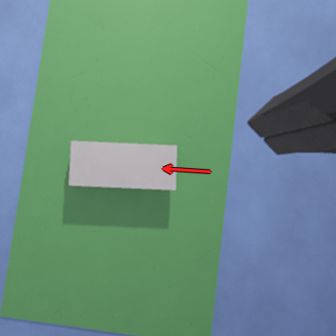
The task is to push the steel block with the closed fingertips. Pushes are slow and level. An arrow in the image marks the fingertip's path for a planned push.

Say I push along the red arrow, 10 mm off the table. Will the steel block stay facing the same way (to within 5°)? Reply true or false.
true

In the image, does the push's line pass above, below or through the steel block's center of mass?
Through it

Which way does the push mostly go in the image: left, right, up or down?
left

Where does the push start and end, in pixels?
From (209, 171) to (163, 168)
